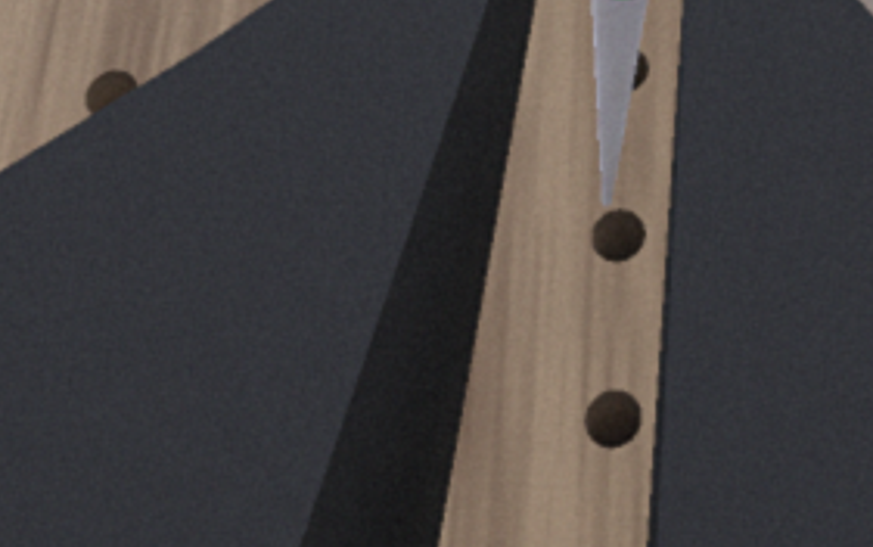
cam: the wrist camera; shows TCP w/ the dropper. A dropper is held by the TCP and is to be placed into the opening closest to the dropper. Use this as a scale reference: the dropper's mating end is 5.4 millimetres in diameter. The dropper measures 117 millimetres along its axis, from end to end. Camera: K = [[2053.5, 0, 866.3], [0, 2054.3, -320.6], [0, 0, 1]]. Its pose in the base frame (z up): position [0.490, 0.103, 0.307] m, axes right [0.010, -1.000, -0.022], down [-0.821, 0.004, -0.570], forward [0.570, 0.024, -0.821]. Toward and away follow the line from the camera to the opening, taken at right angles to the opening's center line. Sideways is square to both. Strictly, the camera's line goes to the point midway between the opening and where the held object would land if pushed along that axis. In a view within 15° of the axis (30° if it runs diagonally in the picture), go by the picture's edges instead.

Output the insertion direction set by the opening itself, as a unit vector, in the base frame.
[0.00, 0.00, -1.00]

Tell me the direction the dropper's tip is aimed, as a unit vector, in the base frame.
[-0.01, 0.15, -0.99]

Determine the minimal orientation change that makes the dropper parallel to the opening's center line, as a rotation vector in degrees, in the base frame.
[-8, 0, 0]

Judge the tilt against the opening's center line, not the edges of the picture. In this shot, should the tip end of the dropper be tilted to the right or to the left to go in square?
It should be tilted to the right.

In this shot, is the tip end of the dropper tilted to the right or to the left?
It's tilted to the left.
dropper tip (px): (606, 201)
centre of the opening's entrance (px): (618, 235)
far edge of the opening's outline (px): (609, 210)
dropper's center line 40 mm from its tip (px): (616, 44)
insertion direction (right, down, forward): [0.02, 0.57, 0.82]
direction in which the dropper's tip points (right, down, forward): [-0.13, 0.57, 0.81]
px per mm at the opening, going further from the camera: 8.4
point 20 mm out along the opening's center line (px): (595, 169)
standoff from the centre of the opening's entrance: 10.6 mm
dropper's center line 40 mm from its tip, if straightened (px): (552, 45)
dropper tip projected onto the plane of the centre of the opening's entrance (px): (618, 235)
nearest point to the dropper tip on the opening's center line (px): (606, 201)
